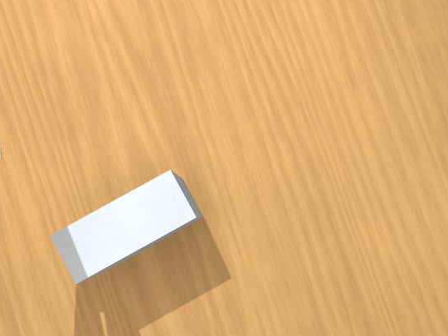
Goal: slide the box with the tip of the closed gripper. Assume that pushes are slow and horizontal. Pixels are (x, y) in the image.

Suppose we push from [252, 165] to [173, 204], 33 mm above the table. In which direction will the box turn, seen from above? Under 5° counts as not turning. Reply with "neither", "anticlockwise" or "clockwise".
neither
